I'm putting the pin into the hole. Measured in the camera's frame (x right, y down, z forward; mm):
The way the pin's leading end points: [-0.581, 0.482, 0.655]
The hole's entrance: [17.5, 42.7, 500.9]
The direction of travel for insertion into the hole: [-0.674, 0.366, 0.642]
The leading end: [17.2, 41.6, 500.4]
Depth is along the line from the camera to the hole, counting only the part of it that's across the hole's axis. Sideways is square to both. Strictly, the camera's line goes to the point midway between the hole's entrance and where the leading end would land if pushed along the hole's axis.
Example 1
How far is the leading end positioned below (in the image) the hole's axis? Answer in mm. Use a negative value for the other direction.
-1.1
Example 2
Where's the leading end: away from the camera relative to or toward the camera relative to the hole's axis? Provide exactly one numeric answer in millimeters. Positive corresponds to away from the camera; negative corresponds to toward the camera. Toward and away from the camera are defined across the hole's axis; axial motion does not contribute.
-0.3
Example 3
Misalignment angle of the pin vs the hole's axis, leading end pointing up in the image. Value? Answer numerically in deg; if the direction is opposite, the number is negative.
-8
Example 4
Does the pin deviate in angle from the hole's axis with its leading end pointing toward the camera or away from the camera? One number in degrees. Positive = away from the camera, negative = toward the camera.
3
